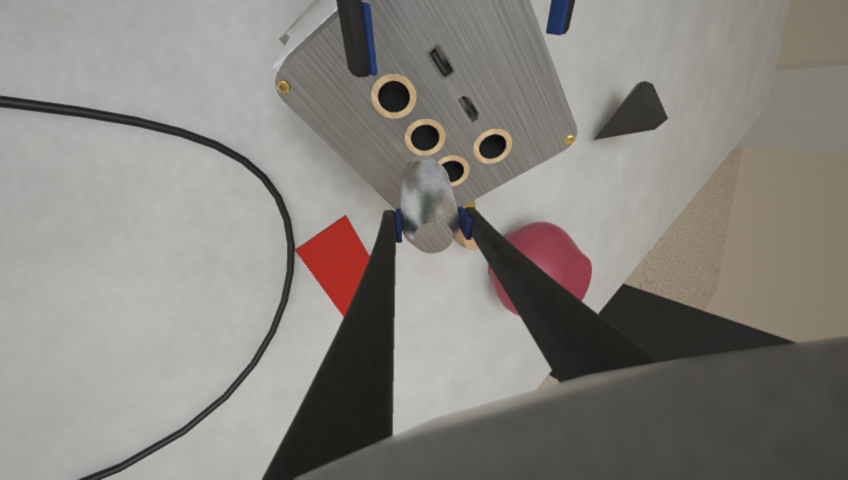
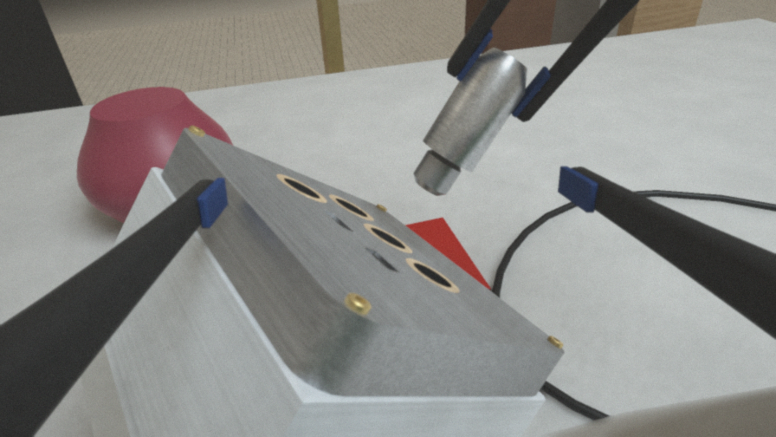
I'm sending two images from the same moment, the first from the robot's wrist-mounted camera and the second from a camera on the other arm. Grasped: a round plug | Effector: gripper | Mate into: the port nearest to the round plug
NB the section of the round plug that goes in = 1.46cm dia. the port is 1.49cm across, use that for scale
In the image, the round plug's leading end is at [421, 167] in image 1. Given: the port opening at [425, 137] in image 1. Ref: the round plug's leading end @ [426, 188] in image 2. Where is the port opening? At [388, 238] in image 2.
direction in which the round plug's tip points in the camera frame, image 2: [-0.51, 0.82, 0.26]
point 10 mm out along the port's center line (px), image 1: [427, 148]
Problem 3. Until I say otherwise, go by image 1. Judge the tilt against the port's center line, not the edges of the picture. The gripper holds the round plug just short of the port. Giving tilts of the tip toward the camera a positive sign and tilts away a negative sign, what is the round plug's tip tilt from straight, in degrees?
-7°
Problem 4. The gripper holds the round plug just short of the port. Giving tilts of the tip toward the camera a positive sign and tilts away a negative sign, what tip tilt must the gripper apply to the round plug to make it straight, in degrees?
+7°
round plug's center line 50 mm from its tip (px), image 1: [432, 233]
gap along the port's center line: 23 mm
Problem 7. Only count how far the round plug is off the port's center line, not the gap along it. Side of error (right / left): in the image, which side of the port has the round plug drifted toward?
Left
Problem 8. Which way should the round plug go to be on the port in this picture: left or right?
right
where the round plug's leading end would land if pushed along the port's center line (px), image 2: [395, 241]
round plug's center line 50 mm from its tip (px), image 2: [505, 66]
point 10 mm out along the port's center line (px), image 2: [401, 215]
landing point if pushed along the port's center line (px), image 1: [418, 141]
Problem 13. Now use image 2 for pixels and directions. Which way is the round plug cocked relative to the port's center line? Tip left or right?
left
